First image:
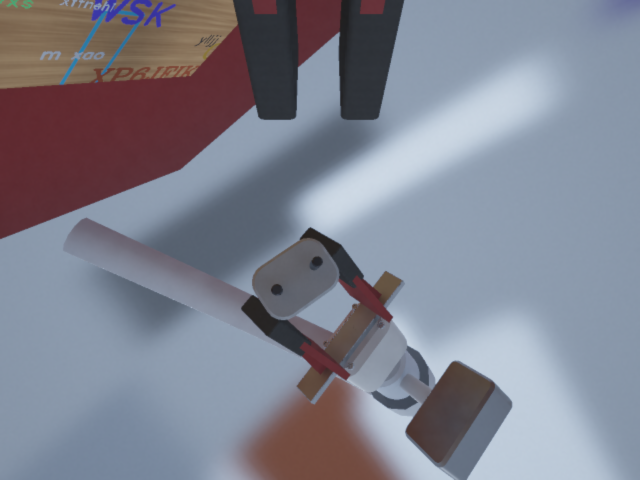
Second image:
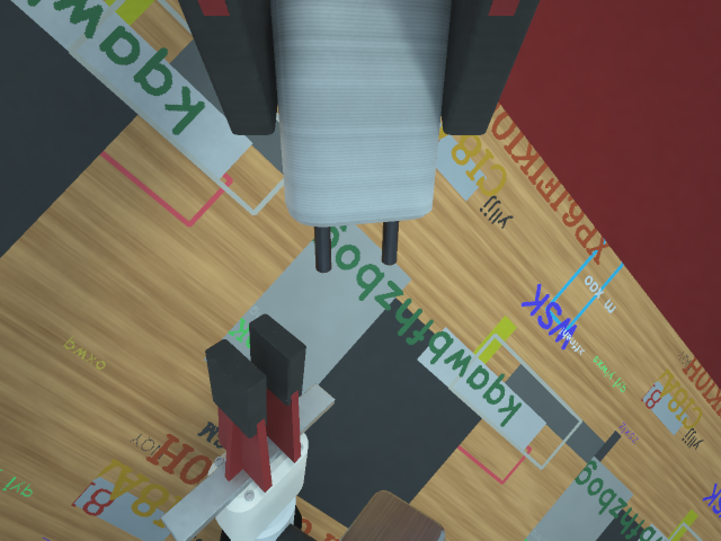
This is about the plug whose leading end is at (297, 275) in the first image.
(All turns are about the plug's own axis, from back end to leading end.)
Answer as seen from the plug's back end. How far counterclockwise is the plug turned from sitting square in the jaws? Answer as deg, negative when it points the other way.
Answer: 16
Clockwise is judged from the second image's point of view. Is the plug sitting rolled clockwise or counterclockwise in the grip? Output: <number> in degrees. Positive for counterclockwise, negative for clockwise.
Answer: 16
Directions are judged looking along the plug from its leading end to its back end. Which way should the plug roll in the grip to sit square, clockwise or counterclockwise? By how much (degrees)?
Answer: 16 deg counterclockwise
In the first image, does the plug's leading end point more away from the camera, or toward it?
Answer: Toward
